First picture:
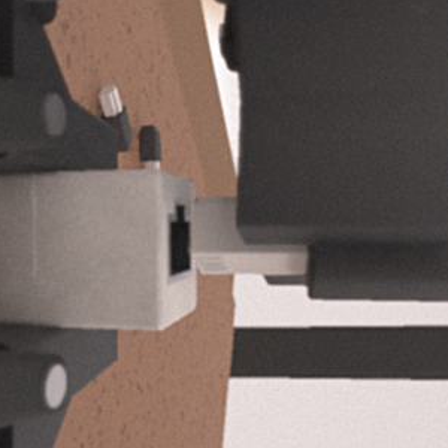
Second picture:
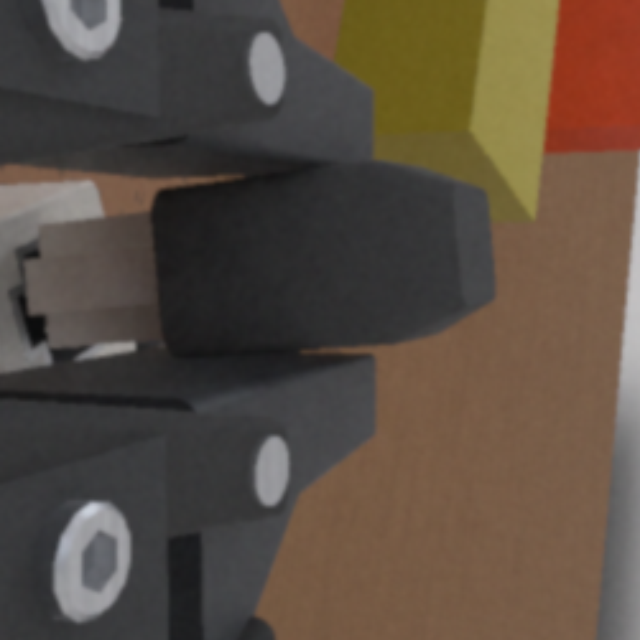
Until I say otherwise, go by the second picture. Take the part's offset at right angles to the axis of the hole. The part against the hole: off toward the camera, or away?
toward the camera
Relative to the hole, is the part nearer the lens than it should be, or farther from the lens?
Nearer
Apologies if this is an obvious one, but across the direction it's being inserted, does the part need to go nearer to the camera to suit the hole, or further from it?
further
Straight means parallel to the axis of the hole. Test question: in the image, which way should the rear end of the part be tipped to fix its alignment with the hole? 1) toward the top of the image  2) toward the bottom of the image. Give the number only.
2
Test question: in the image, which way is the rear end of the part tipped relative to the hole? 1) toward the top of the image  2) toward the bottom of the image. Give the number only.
1
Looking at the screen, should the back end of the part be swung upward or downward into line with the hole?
downward
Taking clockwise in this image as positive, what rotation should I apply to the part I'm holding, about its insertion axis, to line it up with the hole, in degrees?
-18°
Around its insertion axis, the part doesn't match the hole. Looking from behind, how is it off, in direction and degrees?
Clockwise by 18°
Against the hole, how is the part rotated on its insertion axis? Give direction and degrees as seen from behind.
Clockwise 18°
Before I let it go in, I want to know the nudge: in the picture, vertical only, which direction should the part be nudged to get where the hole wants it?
Down
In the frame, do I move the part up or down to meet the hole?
down
